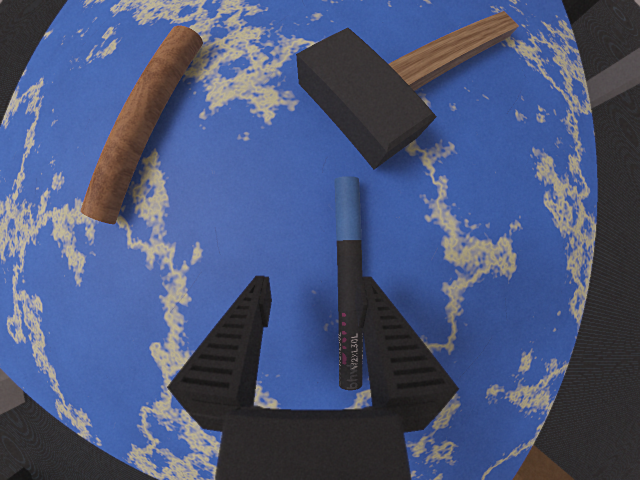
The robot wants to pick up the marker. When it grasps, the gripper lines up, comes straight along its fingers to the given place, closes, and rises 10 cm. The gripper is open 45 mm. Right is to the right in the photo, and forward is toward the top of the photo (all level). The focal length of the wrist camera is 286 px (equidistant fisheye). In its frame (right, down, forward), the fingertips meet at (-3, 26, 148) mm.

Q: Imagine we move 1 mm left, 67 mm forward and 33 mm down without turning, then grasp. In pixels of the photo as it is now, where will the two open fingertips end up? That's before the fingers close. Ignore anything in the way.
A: (277, 177) and (346, 178)

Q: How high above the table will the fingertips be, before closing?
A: 9 mm

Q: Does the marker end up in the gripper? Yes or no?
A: No

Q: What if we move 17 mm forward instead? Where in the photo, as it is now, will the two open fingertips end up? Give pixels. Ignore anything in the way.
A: (270, 257) and (356, 257)

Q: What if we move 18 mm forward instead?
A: (270, 254) and (356, 255)

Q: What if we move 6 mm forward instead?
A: (270, 277) and (356, 278)

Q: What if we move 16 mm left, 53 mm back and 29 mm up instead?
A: (232, 403) and (327, 408)

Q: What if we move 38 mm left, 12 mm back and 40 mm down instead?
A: (226, 296) and (290, 298)

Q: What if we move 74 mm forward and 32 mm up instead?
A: (262, 127) and (364, 128)

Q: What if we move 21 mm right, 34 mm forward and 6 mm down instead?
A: (310, 224) and (391, 225)

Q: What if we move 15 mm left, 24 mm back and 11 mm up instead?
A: (239, 337) and (328, 339)
